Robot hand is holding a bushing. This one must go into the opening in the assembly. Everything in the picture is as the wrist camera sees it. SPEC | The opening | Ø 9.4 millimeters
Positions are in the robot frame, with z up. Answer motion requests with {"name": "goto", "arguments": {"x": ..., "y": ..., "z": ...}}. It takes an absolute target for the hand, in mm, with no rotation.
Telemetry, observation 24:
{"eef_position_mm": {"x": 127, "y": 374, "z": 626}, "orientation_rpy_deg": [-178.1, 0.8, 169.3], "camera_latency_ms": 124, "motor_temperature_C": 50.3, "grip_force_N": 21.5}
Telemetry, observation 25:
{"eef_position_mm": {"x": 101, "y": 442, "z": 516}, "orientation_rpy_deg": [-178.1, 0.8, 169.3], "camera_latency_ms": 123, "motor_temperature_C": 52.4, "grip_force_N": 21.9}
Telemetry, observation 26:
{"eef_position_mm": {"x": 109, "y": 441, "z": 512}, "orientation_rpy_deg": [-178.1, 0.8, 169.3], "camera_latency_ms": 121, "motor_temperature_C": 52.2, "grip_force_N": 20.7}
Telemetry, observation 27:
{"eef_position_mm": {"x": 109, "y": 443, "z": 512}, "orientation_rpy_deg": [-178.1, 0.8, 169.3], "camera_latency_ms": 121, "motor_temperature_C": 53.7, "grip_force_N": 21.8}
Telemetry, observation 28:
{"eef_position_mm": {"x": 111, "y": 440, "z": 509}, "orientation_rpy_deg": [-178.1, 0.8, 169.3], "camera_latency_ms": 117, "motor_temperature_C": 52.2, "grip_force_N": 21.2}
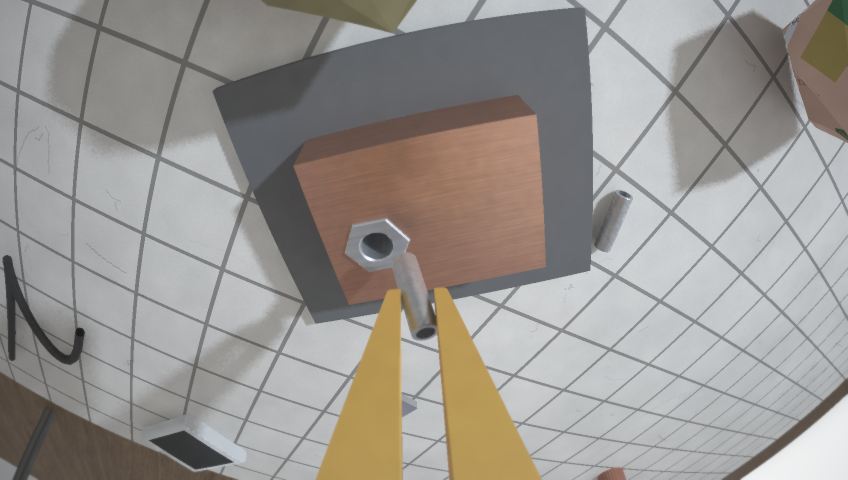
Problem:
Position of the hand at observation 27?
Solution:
{"x": 109, "y": 443, "z": 512}
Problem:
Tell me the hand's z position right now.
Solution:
509
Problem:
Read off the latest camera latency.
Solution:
117 ms
